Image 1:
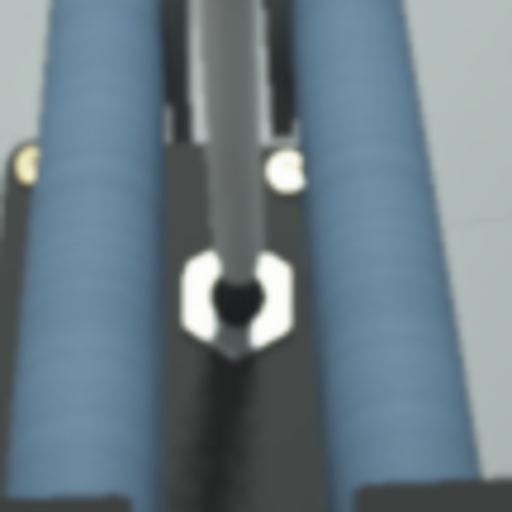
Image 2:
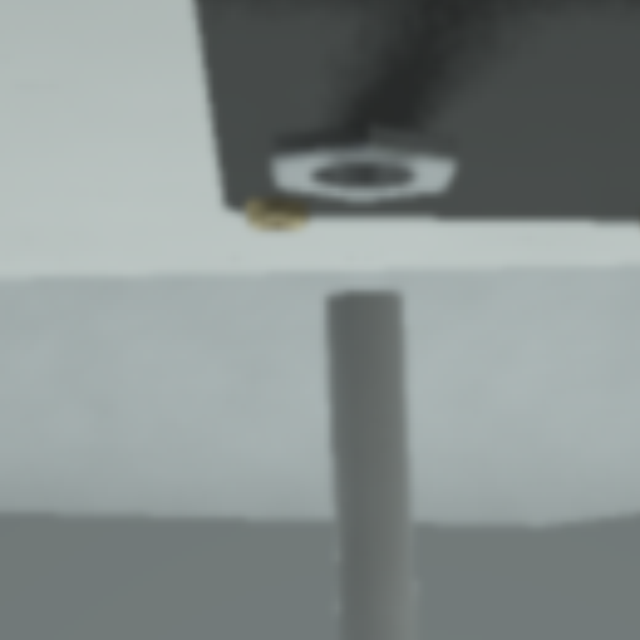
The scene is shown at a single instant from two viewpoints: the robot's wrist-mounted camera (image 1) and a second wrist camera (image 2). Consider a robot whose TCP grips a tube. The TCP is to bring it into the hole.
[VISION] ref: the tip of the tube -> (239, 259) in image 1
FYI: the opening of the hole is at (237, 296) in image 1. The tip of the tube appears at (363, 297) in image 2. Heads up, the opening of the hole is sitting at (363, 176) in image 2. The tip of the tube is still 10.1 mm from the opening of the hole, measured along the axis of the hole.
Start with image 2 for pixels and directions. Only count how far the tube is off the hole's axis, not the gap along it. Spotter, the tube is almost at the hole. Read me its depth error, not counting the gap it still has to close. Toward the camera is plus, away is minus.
-1.6 mm

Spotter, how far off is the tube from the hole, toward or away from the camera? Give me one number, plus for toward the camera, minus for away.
-1.6 mm
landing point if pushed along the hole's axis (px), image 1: (237, 286)
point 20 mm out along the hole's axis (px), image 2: (364, 406)
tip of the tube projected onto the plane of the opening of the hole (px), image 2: (363, 180)
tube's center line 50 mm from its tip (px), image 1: (231, 101)

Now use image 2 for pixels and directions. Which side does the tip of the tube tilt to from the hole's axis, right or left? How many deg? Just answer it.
left, 2°

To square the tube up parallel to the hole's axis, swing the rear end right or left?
left
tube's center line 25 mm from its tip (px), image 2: (375, 573)

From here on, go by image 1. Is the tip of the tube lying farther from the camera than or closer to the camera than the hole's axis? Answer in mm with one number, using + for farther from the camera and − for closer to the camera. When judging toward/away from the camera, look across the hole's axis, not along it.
+1.6

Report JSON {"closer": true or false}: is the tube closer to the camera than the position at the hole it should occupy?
{"closer": false}
